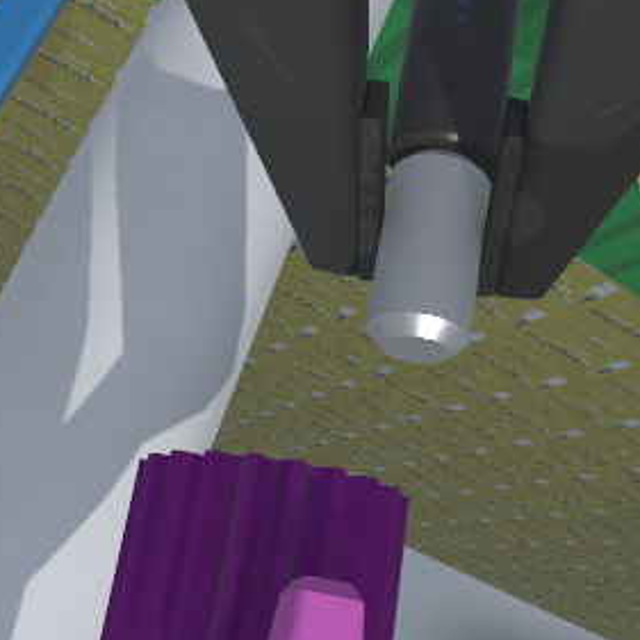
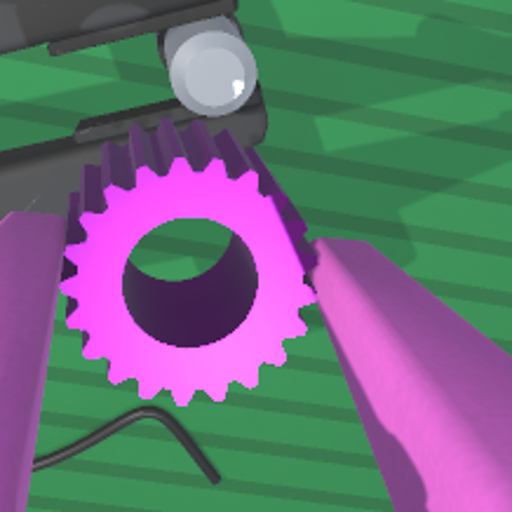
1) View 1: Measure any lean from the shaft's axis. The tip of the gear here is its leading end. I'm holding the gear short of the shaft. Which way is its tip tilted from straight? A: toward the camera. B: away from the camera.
A
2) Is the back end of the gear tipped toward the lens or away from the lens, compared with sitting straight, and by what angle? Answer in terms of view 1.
Away from the lens, 3°
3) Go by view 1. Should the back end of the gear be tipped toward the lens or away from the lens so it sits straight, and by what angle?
Toward the lens, 3°
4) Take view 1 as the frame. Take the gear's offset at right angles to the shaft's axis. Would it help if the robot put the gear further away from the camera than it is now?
Yes
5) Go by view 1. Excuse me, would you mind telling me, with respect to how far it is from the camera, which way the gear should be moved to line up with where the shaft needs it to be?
Farther from the camera
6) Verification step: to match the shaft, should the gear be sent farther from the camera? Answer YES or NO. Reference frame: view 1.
YES
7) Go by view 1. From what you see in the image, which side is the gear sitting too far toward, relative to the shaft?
The left
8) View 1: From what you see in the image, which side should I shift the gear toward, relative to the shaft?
The right
